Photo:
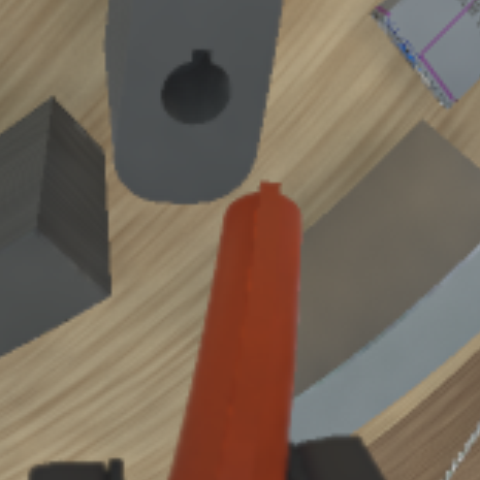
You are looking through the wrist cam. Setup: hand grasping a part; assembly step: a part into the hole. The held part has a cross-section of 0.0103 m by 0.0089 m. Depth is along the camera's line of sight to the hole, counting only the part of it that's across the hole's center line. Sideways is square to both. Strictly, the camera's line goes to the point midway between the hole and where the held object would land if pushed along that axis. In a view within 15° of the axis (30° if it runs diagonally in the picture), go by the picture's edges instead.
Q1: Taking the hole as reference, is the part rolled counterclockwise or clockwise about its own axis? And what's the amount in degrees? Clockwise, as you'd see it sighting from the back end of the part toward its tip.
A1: 3° counterclockwise

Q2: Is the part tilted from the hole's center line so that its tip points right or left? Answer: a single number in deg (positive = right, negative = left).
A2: 17

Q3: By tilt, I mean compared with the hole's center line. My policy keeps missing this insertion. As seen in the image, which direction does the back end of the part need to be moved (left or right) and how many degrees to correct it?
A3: Right, 17 degrees

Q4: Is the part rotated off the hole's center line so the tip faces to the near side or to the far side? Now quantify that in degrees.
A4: 3° to the near side

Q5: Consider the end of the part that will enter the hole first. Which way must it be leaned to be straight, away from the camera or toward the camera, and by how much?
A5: Away from the camera, 3°

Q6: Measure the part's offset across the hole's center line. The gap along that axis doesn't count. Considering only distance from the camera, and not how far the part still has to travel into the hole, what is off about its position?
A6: It is too far from the camera

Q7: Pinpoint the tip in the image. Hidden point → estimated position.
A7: [262, 220]

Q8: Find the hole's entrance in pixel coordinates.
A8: [196, 93]

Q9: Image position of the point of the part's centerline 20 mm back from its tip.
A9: [247, 354]

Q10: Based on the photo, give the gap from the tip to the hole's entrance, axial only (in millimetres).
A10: 16.9

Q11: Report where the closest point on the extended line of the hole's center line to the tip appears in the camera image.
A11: [219, 149]

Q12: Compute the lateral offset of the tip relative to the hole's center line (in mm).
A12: 11.3
